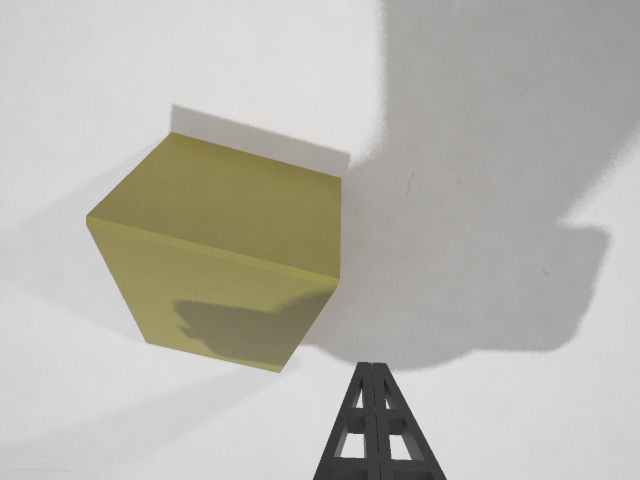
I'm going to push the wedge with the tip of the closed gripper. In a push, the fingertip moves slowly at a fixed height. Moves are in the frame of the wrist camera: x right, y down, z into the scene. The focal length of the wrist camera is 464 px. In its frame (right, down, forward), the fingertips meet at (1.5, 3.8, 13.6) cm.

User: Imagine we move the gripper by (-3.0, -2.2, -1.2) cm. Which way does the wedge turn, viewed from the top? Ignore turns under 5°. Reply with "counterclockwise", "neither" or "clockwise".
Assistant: neither
